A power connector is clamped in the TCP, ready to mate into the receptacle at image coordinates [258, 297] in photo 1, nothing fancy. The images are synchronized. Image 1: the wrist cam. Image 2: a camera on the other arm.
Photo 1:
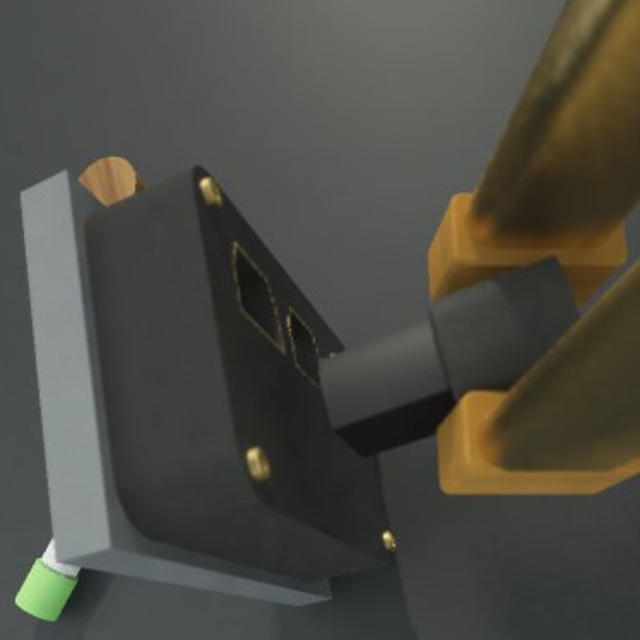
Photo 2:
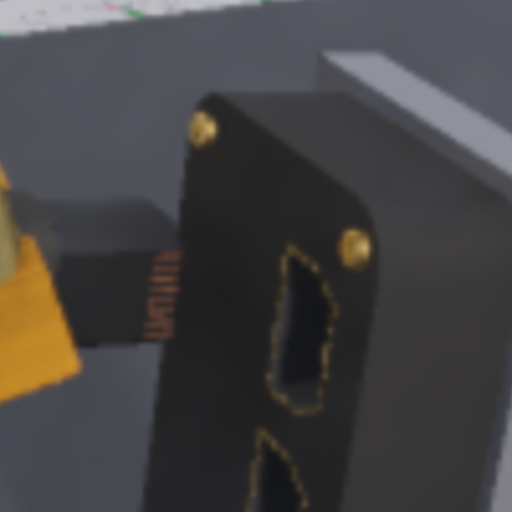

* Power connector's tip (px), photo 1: (338, 409)
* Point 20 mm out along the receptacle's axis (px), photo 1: (374, 253)
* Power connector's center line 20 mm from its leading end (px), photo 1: (466, 363)
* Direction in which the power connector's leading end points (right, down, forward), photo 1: [-0.89, 0.29, 0.34]
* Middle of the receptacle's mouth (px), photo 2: (301, 337)
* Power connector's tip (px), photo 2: (158, 277)
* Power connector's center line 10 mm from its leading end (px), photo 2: (86, 280)
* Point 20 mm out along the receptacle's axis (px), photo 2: (148, 344)
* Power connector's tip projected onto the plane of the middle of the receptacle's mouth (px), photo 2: (223, 274)
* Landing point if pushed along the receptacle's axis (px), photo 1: (283, 426)

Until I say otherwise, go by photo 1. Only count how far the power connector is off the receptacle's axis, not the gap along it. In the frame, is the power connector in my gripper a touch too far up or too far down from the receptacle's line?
down

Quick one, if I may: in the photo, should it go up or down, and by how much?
Up, 20.9 mm

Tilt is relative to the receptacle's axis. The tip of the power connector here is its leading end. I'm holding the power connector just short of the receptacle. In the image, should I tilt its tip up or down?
Up

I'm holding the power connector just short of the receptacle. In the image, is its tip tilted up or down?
Down

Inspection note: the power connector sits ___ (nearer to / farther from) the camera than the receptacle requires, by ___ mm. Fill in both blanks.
Nearer to, 9.5 mm

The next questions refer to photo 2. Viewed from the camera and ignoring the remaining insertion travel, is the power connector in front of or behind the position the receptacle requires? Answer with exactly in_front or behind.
behind
